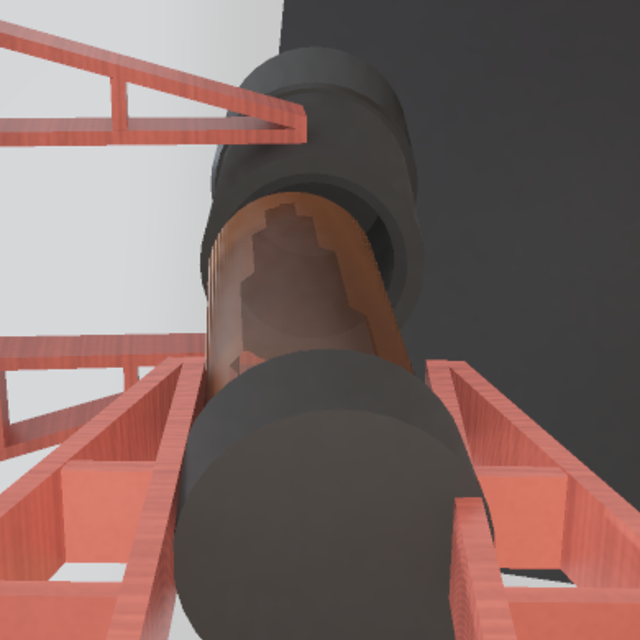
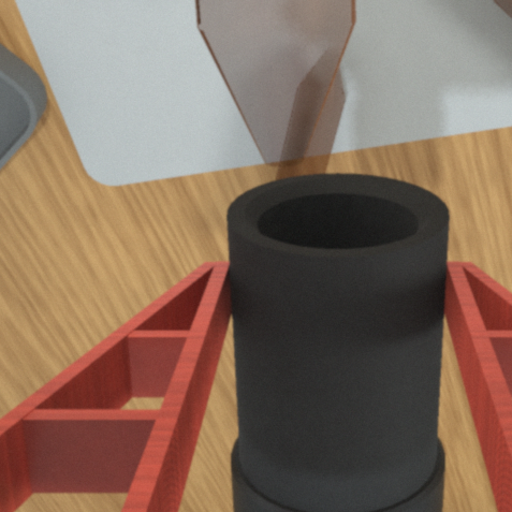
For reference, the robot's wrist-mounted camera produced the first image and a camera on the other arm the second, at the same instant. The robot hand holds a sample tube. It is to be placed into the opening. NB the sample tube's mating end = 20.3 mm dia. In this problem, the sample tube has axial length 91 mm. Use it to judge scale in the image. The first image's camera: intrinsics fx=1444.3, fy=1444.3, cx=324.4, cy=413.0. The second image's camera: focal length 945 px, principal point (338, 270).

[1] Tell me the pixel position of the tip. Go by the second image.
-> (283, 161)
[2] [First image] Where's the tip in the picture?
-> (285, 233)
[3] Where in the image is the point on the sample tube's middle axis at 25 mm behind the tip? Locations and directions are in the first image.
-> (294, 290)
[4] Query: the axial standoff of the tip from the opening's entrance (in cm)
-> 0.85
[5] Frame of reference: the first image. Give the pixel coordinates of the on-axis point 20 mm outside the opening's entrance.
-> (311, 315)
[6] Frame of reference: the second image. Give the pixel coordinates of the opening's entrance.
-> (338, 210)
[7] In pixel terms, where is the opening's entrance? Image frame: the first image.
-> (312, 266)
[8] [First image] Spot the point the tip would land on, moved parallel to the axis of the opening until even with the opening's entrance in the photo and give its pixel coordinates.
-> (287, 215)
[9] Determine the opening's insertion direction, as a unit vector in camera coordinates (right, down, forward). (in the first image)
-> [0.00, -0.41, 0.91]
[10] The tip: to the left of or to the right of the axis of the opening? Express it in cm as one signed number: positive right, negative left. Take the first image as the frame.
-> -0.38
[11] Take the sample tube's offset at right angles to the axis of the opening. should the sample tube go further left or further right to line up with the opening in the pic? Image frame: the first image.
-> further right
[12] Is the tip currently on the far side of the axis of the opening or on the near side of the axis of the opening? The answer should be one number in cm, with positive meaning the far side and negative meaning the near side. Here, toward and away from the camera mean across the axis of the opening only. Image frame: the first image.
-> -0.72
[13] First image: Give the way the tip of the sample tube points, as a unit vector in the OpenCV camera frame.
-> [-0.07, -0.38, 0.92]
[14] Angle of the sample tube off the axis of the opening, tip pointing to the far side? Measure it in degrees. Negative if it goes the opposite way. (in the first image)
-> 2
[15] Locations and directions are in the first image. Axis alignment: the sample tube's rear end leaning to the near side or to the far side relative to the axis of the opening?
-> near side
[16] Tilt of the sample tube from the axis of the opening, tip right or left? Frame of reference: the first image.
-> left
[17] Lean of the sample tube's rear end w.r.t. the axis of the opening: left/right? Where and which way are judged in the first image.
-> right
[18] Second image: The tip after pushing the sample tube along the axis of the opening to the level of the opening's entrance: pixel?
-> (285, 220)
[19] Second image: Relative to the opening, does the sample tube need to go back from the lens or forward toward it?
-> Back from the lens, 3.3 mm.
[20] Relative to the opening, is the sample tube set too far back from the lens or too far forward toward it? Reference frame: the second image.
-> Too far forward toward the lens, 3.3 mm.
